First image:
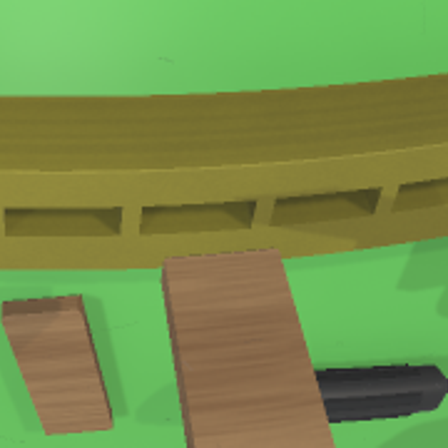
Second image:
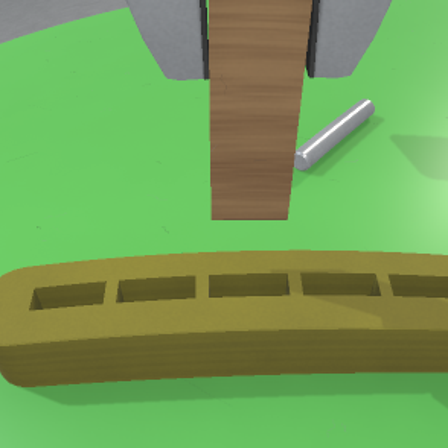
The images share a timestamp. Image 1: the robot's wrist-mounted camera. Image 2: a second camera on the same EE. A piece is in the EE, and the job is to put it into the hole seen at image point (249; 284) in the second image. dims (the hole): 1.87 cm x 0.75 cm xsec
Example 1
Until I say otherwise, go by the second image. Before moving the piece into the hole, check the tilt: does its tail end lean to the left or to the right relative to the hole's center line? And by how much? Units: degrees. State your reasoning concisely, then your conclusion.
Leading end at x=249, y=214
30 mm back along its center line: x=254, y=97
If it were straight, that would be at x=251, y=97
The difference has a component of 3.3 px to the right
At about 5.4 px/mm, that's 3.3 / 5.4 = 0.6 mm
Its tail end leans asin(0.6 / 30) = 1° that way, so its leading end points to the left
Answer: Right, 1 deg

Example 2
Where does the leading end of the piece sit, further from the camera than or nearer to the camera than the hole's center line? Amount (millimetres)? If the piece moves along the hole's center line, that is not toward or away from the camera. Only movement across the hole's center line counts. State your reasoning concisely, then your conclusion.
The second image: leading end at x=249, y=214, hole at x=249, y=284
The first image: leading end at x=218, y=260, hole at x=197, y=218
Let g be the gap along the axis, d the offset away from the second image's camera, and s the offset to the right in the second image
s ≈ -0.2 mm
In the second image it looks 16.0 mm out along the axis: 0.69 g + 0.72 d = 16.0
In the first image it looks 7.0 mm out along the axis: 0.77 g - 0.61 d + 0.17 s = 7.0
Solving: g = 15.2 mm, d = 7.7 mm
Answer: Further, 7.7 mm

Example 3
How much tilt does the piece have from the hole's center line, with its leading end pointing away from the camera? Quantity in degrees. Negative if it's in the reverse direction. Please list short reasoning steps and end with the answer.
If it were straight, the piece would be seen about 51° from end-on
It's seen about 51° from end-on
Its tail end leans 51 - 51 = 0°
Answer: 0

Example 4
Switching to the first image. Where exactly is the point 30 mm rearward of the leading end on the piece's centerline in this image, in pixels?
x=256, y=434

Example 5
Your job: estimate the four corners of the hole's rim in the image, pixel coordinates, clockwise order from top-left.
x=142, y=206, x=257, y=199, x=250, y=228, x=138, y=235

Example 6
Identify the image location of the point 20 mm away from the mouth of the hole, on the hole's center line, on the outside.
x=215, y=314

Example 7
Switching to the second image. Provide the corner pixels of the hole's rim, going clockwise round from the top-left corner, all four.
x=209, y=274, x=287, y=273, x=290, y=295, x=208, y=297

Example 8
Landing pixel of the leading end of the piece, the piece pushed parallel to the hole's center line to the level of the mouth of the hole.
x=248, y=262

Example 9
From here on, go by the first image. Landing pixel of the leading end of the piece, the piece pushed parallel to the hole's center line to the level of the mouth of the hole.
x=204, y=187

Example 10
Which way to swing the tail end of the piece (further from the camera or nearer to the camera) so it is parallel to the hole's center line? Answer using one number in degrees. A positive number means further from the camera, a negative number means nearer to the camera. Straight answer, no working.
0

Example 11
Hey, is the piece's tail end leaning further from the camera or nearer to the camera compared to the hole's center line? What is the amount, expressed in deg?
0 deg
